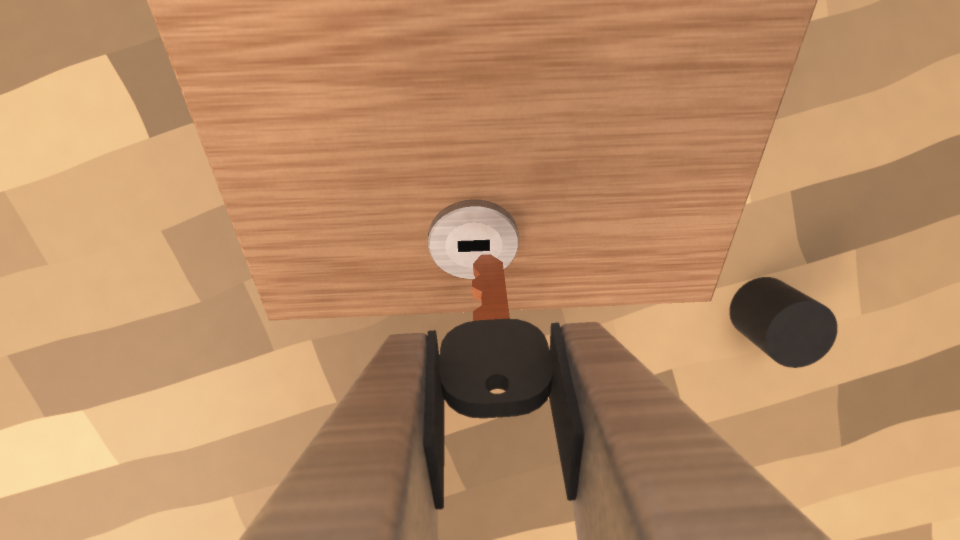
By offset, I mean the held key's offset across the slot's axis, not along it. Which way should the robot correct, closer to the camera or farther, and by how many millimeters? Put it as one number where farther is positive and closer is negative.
+1.2 mm
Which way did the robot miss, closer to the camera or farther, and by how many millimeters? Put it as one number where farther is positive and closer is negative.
-1.2 mm
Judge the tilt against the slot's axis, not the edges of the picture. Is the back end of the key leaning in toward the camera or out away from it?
toward
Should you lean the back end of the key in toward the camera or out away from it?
away
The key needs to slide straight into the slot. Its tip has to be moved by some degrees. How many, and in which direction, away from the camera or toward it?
2 degrees, toward the camera.
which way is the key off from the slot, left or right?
right
